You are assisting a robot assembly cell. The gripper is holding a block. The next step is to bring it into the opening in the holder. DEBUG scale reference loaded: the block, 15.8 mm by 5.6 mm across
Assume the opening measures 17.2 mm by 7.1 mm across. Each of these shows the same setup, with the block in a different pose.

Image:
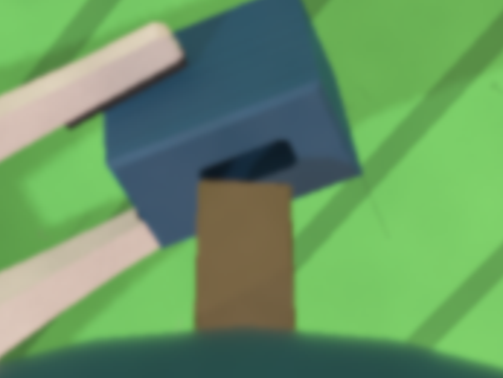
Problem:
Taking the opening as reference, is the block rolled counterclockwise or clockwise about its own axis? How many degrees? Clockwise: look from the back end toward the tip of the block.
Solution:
24.9 degrees clockwise

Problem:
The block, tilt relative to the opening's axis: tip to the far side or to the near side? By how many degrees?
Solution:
9.0 degrees to the near side

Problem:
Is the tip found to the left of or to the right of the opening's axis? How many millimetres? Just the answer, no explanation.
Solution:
1 mm left

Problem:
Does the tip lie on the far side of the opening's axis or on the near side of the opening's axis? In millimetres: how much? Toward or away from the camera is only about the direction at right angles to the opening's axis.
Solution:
2 mm to the near side
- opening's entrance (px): (248, 167)
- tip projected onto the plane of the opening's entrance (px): (239, 160)
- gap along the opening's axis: 8 mm

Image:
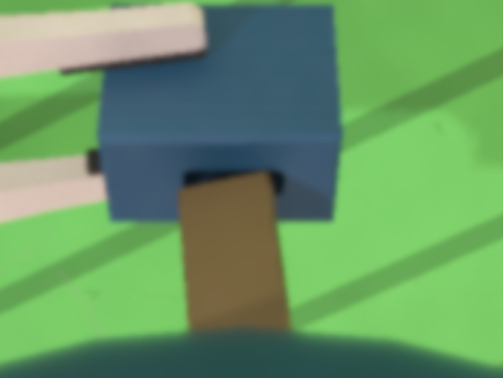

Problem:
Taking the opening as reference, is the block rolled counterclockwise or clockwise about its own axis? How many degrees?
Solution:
12.2 degrees counterclockwise

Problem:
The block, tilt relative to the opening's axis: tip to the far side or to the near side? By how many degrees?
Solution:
1.8 degrees to the near side

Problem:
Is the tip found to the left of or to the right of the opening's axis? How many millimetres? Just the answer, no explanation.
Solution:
1 mm left

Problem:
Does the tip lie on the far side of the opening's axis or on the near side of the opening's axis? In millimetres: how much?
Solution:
1 mm to the near side
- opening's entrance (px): (233, 183)
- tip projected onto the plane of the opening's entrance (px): (225, 180)
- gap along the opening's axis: 2 mm

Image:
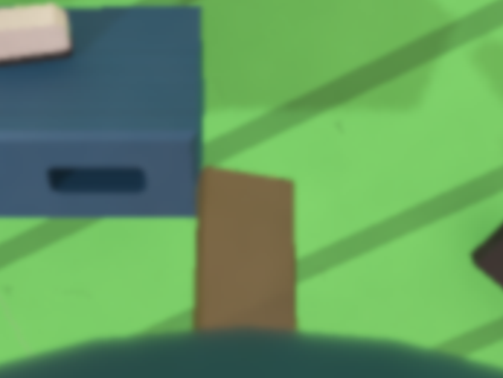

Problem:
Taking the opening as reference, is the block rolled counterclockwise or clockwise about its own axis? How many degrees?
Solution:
15.8 degrees clockwise

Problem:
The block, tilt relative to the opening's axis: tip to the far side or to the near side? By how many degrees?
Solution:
6.0 degrees to the near side

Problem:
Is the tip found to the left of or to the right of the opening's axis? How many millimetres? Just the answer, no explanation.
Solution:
25 mm right

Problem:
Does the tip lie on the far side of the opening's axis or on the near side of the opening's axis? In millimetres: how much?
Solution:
9 mm to the near side
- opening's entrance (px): (97, 180)
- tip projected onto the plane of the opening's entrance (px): (245, 153)
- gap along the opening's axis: 6 mm

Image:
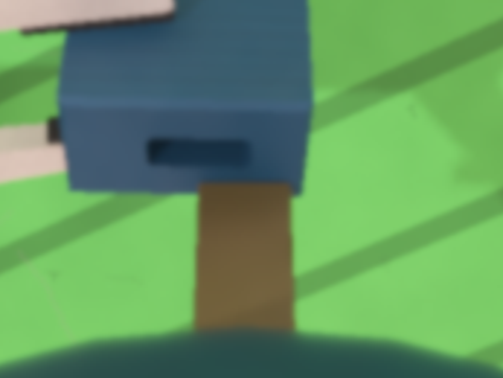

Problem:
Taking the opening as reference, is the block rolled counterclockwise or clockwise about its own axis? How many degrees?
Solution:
2.0 degrees counterclockwise

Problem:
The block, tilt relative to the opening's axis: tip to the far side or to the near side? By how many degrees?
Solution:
0.0 degrees

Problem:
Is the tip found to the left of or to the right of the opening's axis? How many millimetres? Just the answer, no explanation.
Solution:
8 mm right

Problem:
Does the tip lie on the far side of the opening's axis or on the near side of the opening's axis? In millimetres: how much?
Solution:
10 mm to the far side
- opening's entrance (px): (198, 153)
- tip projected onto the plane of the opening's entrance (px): (244, 190)
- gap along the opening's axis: 0 mm

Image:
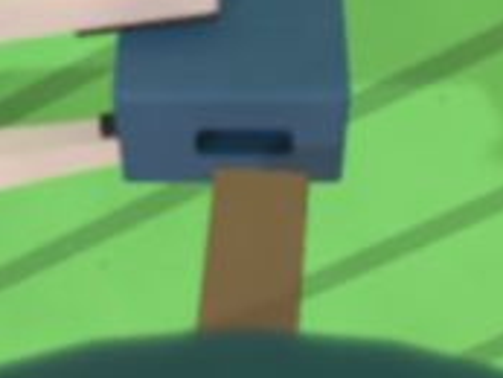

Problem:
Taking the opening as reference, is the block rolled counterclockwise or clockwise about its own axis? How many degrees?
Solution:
1.5 degrees counterclockwise

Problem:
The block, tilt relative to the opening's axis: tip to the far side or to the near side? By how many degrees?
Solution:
7.7 degrees to the near side

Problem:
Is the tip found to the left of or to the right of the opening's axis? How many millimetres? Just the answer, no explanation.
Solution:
3 mm right

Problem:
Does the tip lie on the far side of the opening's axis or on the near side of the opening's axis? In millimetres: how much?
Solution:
4 mm to the near side
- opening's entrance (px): (244, 142)
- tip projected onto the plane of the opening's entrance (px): (261, 129)
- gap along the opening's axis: 11 mm

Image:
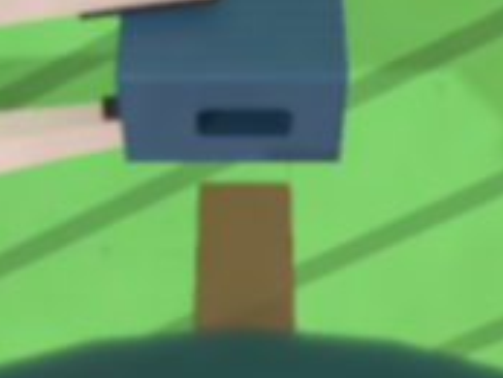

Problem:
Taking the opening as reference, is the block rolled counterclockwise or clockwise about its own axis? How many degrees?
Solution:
0.0 degrees

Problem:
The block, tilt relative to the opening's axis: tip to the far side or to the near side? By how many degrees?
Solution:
0.0 degrees

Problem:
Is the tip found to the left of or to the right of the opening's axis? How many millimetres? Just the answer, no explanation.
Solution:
0 mm

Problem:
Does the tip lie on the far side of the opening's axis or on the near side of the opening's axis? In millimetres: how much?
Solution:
0 mm
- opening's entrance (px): (244, 123)
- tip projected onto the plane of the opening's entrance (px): (244, 123)
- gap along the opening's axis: 16 mm
